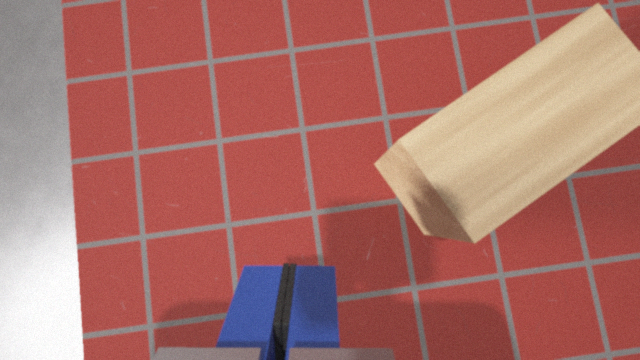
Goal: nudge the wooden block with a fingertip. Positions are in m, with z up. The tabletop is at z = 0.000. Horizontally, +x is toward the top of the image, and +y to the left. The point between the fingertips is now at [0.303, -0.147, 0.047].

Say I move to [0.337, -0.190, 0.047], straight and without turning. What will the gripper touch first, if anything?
The wooden block

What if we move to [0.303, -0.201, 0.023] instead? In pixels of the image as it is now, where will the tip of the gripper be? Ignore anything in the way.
[434, 277]

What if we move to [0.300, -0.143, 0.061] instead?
[269, 311]

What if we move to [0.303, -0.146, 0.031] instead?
[292, 281]

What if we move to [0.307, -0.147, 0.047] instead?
[291, 277]

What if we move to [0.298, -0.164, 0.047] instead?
[341, 306]
